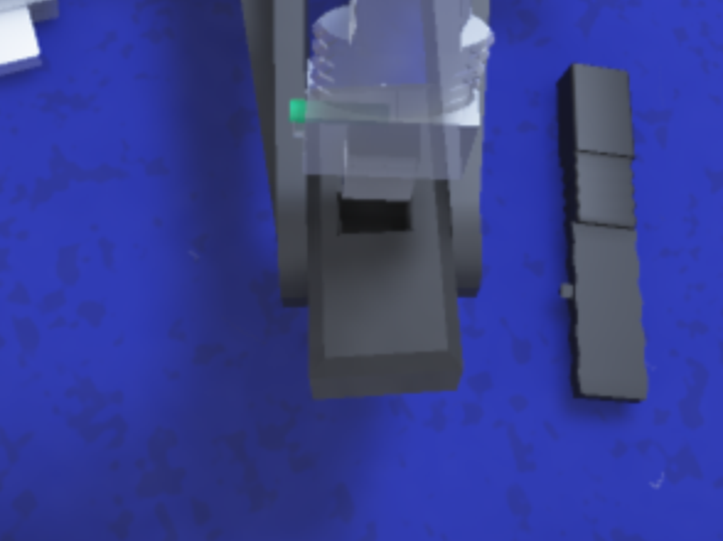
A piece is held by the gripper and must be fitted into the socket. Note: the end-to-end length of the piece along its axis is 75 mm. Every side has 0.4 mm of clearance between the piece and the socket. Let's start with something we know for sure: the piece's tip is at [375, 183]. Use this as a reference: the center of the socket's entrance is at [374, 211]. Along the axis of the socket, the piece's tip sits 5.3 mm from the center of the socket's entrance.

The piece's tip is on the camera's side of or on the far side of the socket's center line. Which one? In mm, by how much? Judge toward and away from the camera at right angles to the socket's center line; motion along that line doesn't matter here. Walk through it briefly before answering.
Tip at [375, 183], socket at [374, 211]
Gap along the axis ≈ 5.3 mm
Pushed straight in, it lands at [375, 196]
Its miss has a component of 15.2 px away from the camera
Scale that way ≈ 6.22 px/mm
Offset = 15.2 / 6.22 = 2.4 mm
=> Far side, 2.4 mm
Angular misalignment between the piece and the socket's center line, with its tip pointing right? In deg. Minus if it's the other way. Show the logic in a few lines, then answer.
Tip at [375, 183]
30 mm back along its center line: [395, 79]
If it were straight, that would be at [378, 91]
The difference has a component of 17.2 px right
At about 7.87 px/mm, that's 17.2 / 7.87 = 2.2 mm
Its back end leans asin(2.2 / 30) = 4° that way, so its tip points left
=> -4
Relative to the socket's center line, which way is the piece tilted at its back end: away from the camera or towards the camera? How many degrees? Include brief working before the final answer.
If it were straight, the piece would be seen about 22° from end-on
It's seen about 26° from end-on
Its back end leans 26 - 22 = 4° away from the camera, so its tip points towards the camera
=> Away, 4 degrees
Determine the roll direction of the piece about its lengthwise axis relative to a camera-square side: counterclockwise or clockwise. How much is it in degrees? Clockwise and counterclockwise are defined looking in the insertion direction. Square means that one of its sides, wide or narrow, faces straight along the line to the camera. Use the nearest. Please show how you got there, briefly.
Across its tip, its midline runs from [343, 182] to [407, 184]
Square to the camera, that would run from [344, 177] to [407, 189]
So it's rolled about 9° counterclockwise
=> Counterclockwise, 9 degrees
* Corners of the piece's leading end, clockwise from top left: [344, 166], [407, 168], [407, 200], [343, 198]
